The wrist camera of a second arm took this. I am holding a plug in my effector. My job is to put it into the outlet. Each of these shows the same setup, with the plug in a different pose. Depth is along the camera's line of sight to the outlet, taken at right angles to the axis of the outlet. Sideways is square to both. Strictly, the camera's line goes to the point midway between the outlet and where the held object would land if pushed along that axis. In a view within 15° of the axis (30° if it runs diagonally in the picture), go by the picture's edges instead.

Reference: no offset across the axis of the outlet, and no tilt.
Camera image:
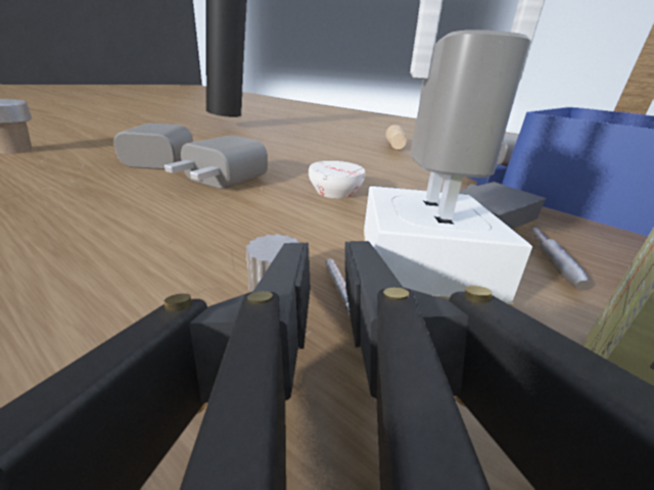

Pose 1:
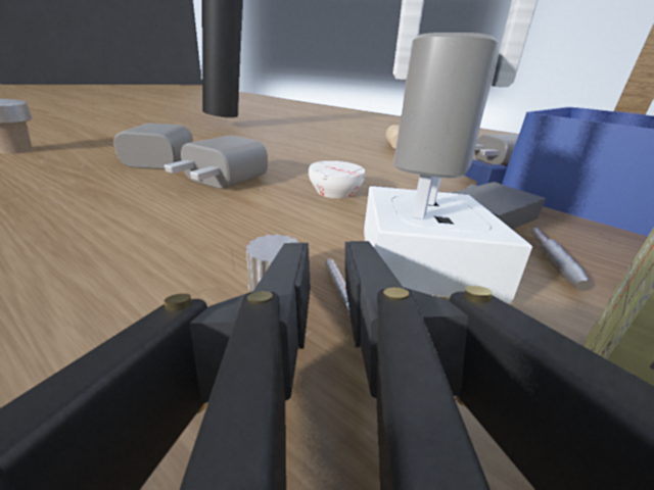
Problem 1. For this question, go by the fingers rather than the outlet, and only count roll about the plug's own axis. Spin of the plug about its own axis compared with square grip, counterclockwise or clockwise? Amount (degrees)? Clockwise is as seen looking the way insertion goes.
22.5° clockwise

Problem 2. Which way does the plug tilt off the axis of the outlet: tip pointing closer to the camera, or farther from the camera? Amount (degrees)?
0.0°

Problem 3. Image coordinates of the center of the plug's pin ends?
(424, 209)

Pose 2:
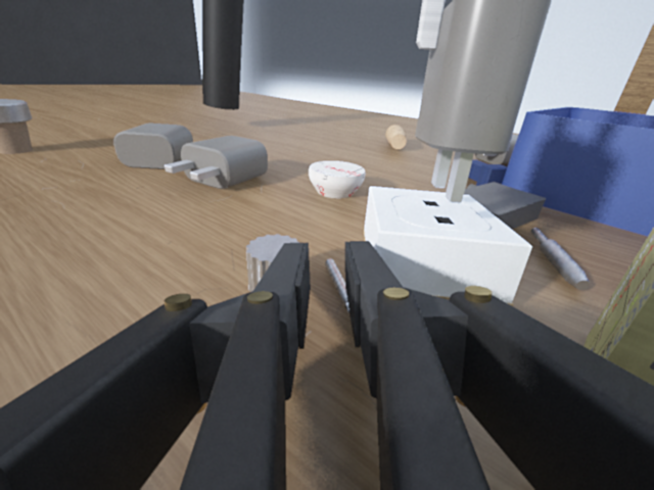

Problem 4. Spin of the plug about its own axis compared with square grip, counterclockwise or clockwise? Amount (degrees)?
0.0°

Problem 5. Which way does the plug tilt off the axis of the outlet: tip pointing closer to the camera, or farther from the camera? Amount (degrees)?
0.0°

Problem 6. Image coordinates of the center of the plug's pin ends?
(444, 192)
